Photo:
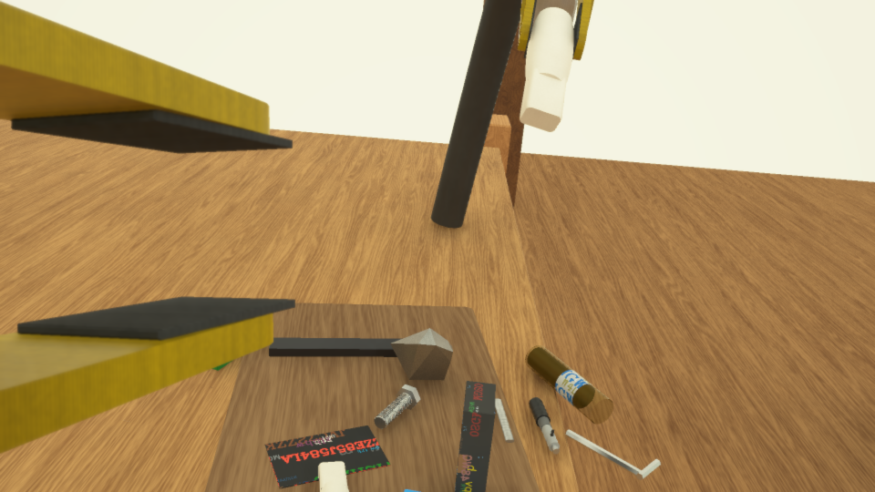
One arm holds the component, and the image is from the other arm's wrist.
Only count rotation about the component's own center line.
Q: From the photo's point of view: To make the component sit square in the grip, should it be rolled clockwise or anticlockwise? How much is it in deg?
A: 12 degrees anticlockwise
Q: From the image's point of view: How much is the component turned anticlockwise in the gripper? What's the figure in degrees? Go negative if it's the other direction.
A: -12
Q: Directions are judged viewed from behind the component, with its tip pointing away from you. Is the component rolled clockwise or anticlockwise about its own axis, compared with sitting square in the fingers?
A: anticlockwise
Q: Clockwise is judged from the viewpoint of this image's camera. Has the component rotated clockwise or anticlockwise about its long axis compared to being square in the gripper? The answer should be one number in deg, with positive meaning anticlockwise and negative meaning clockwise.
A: -12
